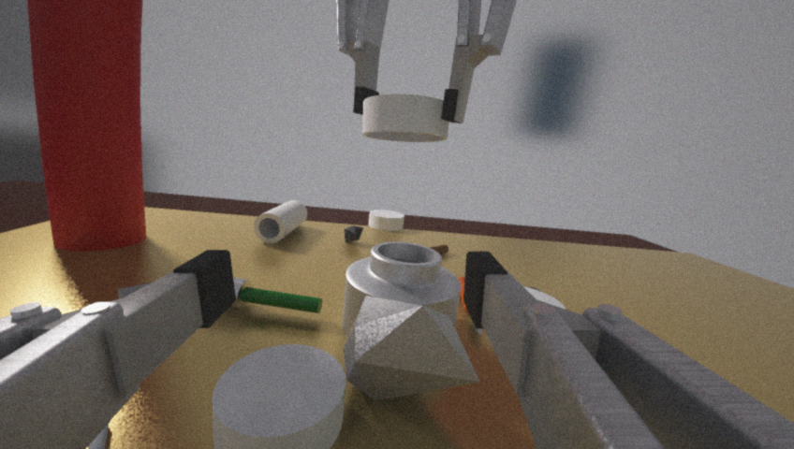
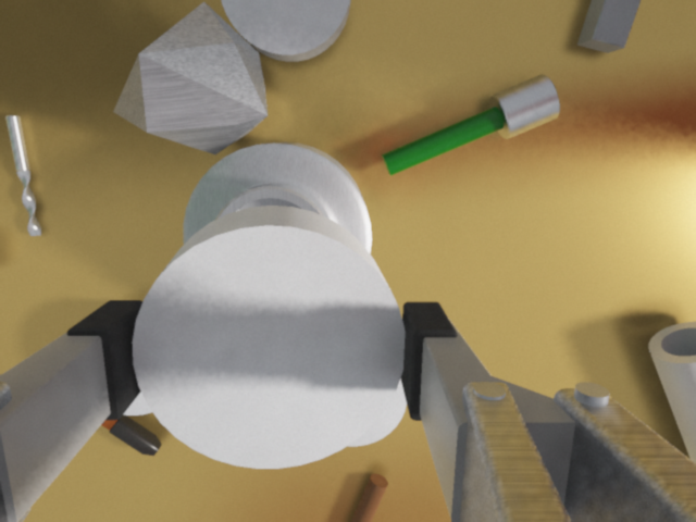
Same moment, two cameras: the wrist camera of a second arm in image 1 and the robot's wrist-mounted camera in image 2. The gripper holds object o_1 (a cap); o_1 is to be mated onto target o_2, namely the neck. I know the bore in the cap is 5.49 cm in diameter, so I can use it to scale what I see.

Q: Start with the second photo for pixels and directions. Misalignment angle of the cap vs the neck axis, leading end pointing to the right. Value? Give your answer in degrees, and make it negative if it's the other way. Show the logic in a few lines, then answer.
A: Leading end at (276, 316)
20 mm back along its center line: (273, 353)
If it were straight, that would be at (264, 348)
The difference has a component of 8.8 px to the right
At about 4.45 px/mm, that's 8.8 / 4.45 = 2.0 mm
Its tail end leans asin(2.0 / 20) = 6° that way, so its leading end points to the left
Final answer: -6
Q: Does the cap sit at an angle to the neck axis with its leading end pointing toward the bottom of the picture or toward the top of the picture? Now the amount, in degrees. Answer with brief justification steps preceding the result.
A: Leading end at (276, 316)
20 mm back along its center line: (273, 353)
If it were straight, that would be at (264, 348)
The difference has a component of 4.5 px toward the bottom of the picture
At about 4.1 px/mm, that's 4.5 / 4.1 = 1.1 mm
Its tail end leans asin(1.1 / 20) = 3° that way, so its leading end points toward the top of the picture
Final answer: 3° up
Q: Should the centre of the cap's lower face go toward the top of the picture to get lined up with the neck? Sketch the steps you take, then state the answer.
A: Leading end at (276, 316), neck at (272, 249)
Gap along the axis ≈ 83.0 mm
Pushed straight on, it lands at (300, 247)
Its miss has a component of 1.8 px toward the top of the picture
Scale that way ≈ 2.28 px/mm
Offset = 1.8 / 2.28 = 0.8 mm
Final answer: no
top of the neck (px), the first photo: (406, 252)
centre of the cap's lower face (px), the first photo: (404, 137)
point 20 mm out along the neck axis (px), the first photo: (410, 226)
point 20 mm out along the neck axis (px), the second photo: (265, 260)
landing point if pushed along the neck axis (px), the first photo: (392, 248)
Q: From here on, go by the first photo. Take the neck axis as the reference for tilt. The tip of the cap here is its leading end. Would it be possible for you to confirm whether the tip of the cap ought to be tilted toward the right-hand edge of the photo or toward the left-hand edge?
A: It ought to be tilted toward the left-hand edge.
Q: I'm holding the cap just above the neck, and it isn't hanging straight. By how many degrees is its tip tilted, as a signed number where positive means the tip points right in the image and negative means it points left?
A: 4°
